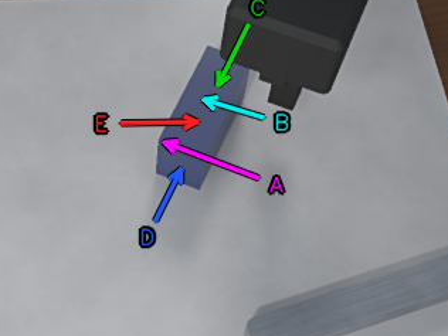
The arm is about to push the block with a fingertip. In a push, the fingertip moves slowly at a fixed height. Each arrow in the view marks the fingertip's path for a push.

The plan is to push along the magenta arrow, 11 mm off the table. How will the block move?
It slides, and turns clockwise by about 45° (seen from above).
